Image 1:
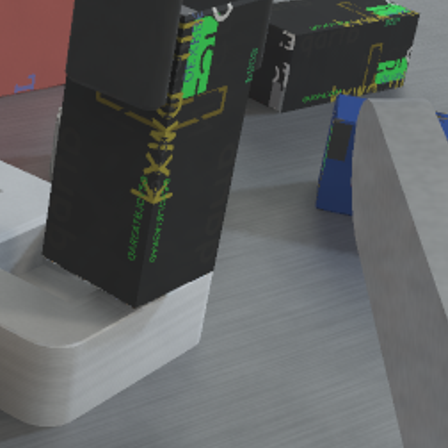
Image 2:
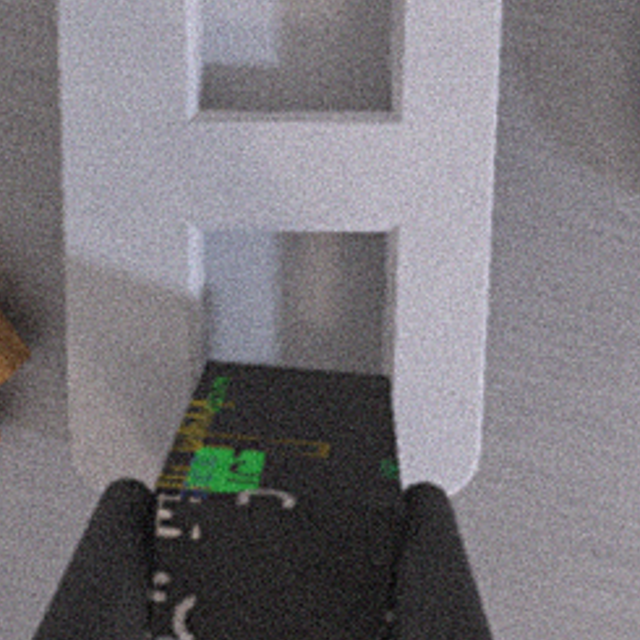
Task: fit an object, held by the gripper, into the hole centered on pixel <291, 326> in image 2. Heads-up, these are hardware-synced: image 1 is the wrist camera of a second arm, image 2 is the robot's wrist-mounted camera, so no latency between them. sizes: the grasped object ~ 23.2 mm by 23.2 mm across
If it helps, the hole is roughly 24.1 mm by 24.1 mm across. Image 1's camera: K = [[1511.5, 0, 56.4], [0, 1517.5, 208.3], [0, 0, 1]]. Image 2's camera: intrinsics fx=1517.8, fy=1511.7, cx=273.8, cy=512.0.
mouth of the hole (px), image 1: (59, 255)
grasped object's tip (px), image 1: (127, 266)
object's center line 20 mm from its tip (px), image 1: (143, 170)
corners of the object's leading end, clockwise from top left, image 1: (46, 258), (121, 226), (208, 273), (134, 309)
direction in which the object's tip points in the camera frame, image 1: [-0.12, 0.88, 0.46]
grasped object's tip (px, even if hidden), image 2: (291, 453)
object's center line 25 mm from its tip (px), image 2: (282, 514)
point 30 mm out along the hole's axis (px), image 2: (288, 373)
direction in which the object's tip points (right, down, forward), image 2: [0.05, -0.31, 0.95]
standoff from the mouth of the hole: 4.3 mm
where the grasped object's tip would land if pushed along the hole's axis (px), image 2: (291, 445)
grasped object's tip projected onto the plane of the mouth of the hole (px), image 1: (124, 286)

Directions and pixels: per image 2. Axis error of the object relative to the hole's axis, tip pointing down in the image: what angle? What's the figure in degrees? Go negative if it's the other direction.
-1

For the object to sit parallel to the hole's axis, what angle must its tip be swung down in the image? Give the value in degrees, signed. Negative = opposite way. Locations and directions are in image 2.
1

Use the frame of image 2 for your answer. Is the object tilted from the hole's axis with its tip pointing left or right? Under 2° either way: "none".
none

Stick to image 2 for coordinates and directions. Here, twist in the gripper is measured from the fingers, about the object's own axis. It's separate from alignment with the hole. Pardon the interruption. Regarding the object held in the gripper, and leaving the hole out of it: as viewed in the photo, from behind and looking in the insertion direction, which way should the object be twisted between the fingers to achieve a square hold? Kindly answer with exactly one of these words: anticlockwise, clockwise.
anticlockwise

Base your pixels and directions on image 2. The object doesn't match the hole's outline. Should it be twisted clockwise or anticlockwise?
anticlockwise

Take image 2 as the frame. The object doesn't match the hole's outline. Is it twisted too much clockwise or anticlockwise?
clockwise

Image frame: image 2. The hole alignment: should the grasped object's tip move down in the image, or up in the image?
up
